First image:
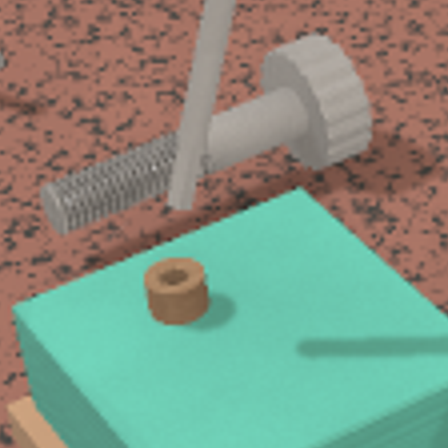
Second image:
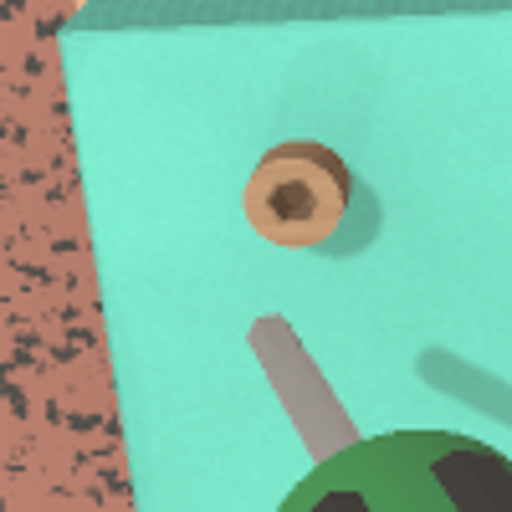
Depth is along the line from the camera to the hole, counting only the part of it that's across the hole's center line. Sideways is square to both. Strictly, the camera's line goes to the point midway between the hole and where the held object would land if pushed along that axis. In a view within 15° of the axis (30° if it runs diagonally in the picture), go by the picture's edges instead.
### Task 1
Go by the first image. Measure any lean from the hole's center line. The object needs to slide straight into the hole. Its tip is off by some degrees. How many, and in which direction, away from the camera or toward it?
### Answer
8 degrees, toward the camera.

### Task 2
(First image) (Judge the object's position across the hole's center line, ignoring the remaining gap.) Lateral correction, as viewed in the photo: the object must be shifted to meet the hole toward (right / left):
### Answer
Left

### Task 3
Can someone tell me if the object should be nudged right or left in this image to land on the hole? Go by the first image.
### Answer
It should be nudged left.

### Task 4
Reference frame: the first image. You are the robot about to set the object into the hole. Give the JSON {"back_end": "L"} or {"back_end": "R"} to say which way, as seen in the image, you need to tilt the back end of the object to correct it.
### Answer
{"back_end": "L"}

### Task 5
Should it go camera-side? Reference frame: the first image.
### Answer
No.

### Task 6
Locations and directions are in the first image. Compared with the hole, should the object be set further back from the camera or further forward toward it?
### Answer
Further back

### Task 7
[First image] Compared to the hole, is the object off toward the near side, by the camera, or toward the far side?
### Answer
Toward the near side, 6 mm.
